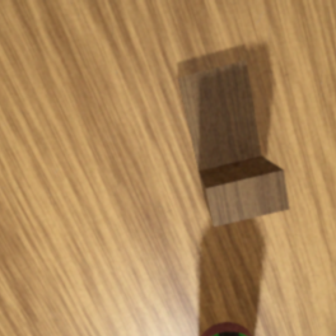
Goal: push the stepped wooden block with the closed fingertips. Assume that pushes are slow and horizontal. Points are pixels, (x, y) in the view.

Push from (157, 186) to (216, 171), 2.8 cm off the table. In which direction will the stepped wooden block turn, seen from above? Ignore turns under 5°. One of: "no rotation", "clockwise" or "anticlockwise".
no rotation
